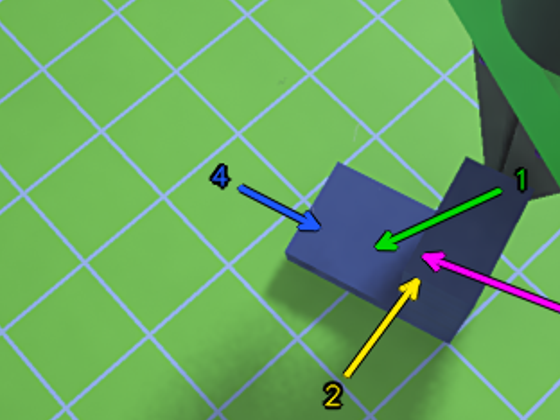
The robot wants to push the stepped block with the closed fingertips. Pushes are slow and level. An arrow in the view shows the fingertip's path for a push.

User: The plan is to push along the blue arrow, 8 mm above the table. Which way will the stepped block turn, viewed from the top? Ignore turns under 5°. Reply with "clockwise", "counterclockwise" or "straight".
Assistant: straight
